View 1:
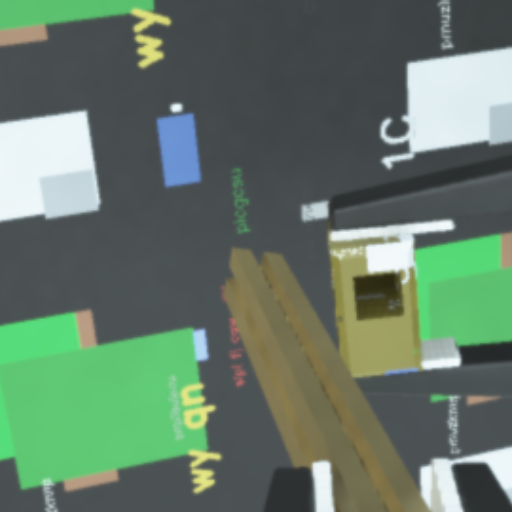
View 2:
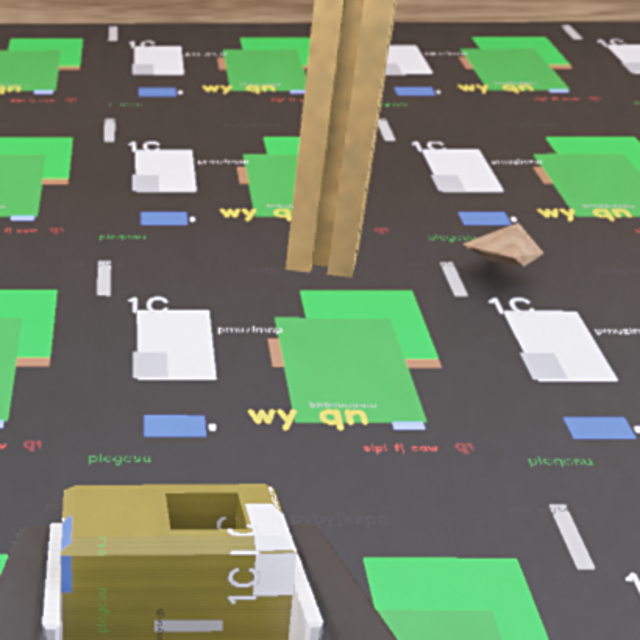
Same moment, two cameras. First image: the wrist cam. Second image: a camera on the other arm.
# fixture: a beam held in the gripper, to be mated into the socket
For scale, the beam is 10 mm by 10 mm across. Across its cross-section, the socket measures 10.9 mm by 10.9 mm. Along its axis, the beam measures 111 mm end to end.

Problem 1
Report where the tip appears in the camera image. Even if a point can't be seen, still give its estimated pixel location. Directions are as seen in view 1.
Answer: [252, 274]

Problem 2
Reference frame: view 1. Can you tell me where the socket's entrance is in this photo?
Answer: [378, 296]

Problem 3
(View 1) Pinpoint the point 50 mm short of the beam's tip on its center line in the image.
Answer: [303, 378]

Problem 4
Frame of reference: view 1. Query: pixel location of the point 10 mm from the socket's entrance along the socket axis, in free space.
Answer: [382, 313]

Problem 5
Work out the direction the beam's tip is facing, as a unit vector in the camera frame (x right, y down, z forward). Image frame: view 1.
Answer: [-0.17, -0.41, 0.89]

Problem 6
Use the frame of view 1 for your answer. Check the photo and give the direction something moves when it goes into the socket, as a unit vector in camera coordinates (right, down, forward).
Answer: [0.01, -0.43, 0.90]

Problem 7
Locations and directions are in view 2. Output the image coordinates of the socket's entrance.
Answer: [205, 510]

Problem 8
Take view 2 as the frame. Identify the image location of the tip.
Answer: [322, 259]

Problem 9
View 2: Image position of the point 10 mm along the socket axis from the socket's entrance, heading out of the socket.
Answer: [208, 448]

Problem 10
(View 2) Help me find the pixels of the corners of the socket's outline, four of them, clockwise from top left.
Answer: [165, 493], [237, 492], [248, 529], [170, 529]

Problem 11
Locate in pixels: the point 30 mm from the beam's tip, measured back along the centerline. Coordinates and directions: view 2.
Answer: [348, 60]

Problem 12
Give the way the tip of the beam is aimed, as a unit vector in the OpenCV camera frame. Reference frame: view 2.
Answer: [0.01, 0.81, 0.59]

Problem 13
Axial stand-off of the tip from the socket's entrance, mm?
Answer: 30.0 mm

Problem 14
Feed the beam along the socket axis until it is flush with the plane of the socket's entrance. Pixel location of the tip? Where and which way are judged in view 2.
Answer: [306, 433]

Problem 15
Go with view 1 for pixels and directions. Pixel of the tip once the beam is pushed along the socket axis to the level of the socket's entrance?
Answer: [254, 226]

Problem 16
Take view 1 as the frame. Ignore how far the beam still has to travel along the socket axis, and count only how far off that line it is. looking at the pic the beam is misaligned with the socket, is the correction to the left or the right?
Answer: to the right

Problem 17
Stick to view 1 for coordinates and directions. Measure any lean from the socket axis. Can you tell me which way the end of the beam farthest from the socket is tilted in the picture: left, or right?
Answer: Right

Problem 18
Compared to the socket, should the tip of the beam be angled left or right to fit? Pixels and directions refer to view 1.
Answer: Right.

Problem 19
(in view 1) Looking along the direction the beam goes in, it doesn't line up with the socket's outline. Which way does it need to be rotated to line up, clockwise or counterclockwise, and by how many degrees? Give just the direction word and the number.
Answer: counterclockwise 18

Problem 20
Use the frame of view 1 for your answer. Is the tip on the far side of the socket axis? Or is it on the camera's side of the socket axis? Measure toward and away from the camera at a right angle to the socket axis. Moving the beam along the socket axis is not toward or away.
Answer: camera's side

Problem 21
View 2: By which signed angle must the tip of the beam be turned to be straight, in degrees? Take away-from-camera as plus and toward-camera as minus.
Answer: -10°

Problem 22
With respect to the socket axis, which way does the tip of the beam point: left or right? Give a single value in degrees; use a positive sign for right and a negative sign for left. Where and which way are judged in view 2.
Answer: -1

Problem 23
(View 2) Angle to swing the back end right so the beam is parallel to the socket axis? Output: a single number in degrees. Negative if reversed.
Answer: -1
